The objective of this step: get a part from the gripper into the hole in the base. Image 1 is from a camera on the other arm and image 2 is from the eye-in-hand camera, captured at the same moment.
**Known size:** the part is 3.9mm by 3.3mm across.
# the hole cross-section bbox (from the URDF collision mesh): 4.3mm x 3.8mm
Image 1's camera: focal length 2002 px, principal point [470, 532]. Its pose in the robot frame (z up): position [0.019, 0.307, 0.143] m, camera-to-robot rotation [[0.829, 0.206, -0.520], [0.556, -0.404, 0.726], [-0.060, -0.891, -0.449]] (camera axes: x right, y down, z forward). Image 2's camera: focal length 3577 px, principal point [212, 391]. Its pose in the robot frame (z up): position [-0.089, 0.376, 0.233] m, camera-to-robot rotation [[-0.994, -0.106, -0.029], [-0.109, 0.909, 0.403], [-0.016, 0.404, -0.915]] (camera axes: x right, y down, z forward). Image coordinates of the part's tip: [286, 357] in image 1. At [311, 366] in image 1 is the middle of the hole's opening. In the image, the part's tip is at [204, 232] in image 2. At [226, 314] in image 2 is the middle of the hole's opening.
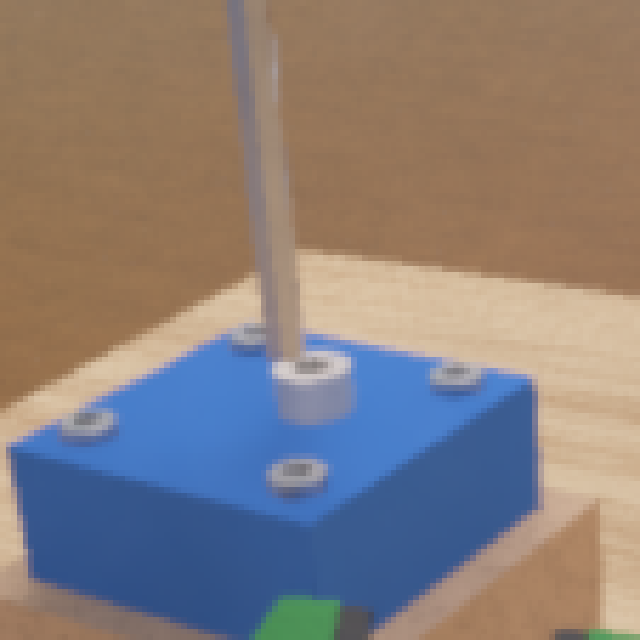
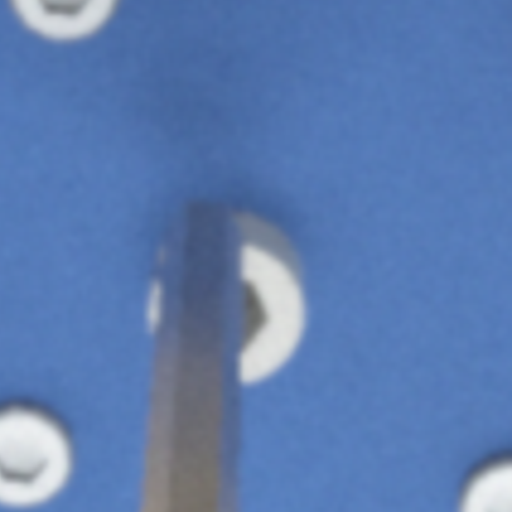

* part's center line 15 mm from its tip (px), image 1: [269, 197]
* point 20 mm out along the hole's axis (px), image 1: [290, 159]
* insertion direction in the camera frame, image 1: [0.06, 0.89, 0.45]
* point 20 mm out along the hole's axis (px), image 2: [220, 491]
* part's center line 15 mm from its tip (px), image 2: [197, 359]
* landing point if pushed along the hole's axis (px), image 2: [205, 209]
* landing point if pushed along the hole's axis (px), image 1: [290, 389]

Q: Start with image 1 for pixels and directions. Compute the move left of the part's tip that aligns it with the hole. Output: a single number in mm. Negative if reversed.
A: -2.2

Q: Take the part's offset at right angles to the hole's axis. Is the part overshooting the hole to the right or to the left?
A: left

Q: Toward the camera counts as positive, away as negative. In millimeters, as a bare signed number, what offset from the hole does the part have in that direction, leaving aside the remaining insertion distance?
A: 5.1

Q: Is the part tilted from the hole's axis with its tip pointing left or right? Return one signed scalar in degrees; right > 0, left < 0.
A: 0
